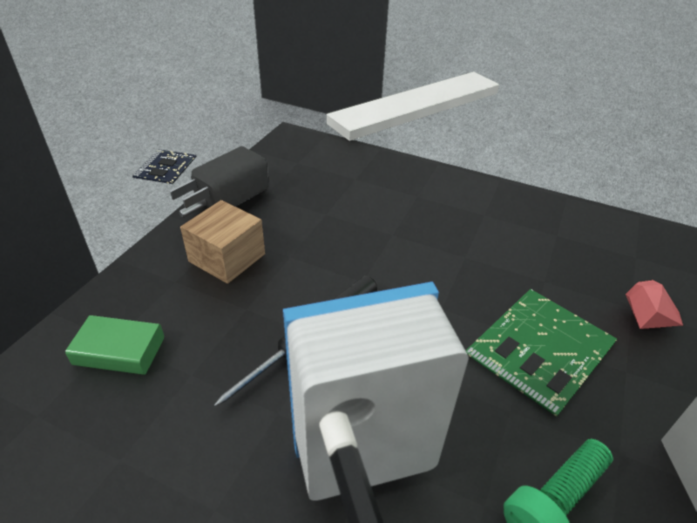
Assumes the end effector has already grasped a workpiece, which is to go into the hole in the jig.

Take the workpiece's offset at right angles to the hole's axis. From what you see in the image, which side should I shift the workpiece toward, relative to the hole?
The right

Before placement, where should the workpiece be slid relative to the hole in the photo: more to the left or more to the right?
It should be slid more to the right.

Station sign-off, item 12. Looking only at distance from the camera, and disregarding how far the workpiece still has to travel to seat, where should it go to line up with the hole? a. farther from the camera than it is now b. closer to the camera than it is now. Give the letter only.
a
